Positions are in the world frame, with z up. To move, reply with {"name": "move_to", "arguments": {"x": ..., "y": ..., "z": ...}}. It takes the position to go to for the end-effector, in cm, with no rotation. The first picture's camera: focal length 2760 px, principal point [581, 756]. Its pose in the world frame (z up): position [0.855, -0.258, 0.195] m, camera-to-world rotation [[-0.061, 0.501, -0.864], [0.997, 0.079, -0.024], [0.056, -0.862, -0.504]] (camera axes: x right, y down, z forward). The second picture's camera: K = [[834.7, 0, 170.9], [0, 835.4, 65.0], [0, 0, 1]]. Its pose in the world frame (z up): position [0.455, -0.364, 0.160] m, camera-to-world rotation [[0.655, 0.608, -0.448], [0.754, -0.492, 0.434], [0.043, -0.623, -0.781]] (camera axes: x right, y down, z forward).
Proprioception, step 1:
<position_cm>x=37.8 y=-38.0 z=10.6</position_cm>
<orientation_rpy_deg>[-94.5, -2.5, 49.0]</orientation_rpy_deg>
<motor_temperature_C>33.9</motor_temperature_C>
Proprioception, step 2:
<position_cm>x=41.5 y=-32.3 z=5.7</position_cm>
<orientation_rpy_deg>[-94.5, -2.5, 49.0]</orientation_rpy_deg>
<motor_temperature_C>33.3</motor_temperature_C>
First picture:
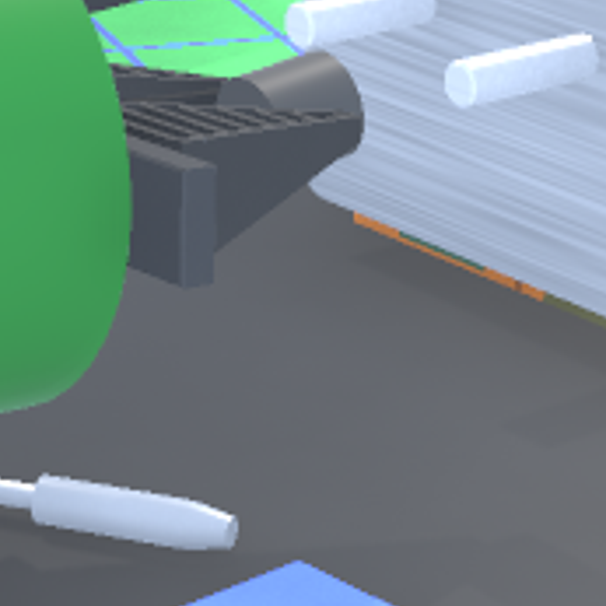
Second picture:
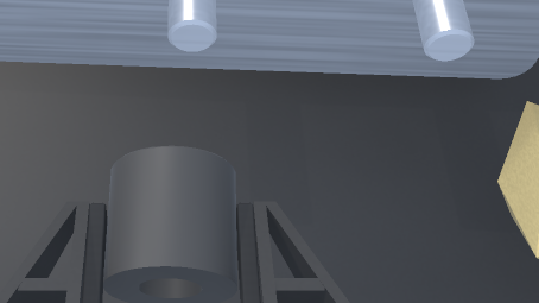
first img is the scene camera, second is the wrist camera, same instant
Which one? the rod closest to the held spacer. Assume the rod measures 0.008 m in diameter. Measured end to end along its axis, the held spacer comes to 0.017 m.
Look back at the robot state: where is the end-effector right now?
x=41.5 y=-32.3 z=5.7
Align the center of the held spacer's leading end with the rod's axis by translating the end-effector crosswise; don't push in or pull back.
{"name": "move_to", "arguments": {"x": 41.7, "y": -32.1, "z": 5.6}}
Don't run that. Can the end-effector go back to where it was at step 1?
{"name": "move_to", "arguments": {"x": 37.8, "y": -38.0, "z": 10.6}}
